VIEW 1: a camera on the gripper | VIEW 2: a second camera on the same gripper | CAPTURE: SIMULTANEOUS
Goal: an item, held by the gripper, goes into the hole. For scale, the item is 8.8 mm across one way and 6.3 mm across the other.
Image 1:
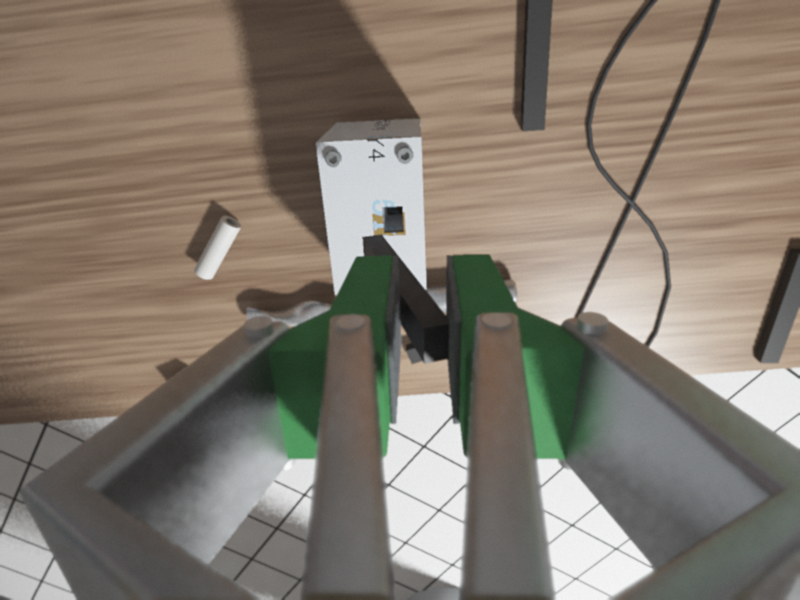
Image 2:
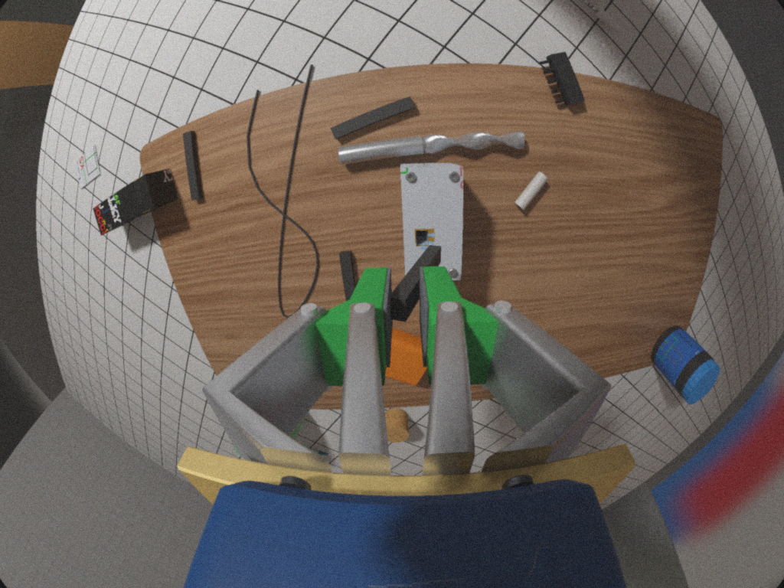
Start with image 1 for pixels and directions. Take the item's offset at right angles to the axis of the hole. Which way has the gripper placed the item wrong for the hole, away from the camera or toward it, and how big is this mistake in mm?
Away from the camera, 1.3 mm.

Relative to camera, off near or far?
Far

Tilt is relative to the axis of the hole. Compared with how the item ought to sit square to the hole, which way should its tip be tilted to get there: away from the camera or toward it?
Toward it

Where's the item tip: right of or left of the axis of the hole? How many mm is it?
4.9 mm left

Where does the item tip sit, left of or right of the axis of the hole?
left

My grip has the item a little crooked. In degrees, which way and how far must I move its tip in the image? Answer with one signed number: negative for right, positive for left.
-17.7°
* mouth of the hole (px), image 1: [393, 219]
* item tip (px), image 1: [372, 248]
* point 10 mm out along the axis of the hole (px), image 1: [391, 228]
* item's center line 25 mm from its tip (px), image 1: [394, 280]
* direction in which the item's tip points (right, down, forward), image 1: [-0.28, -0.43, 0.86]
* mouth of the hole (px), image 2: [422, 238]
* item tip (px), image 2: [435, 253]
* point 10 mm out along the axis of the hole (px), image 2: [423, 243]
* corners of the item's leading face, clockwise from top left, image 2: [429, 244], [441, 246], [440, 262], [429, 261]
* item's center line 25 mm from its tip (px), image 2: [422, 272]
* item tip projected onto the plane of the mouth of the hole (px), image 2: [430, 238]
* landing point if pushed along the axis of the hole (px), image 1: [379, 220]
